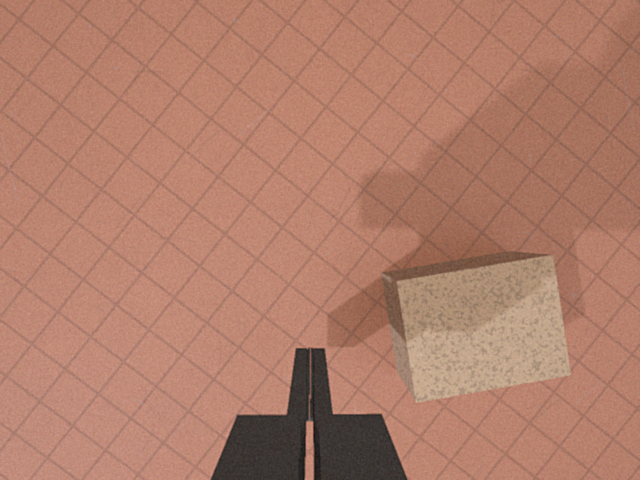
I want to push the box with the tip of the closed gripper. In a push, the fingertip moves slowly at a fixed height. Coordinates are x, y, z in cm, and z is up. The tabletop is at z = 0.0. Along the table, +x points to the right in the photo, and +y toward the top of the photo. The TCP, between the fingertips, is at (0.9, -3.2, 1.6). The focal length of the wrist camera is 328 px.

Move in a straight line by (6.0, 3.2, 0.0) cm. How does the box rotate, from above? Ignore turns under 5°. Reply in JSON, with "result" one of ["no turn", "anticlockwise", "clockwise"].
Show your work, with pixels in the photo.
The push goes from (310, 365) to (454, 288).
In the photo, it goes mostly right.
The center of mass is at (467, 319).
The push's line passes above the center of mass.
Pushing right, above the center of mass, turns it clockwise.
Answer: {"result": "clockwise"}
